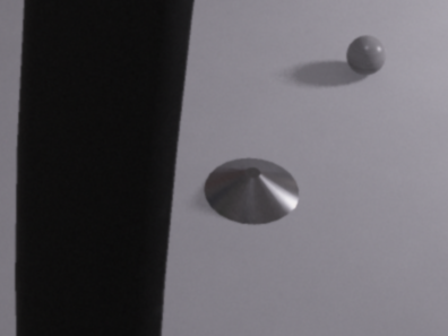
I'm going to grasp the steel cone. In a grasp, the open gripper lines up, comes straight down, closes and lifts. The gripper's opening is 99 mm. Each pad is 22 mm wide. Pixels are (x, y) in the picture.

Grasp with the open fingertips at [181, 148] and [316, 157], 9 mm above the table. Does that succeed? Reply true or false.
false
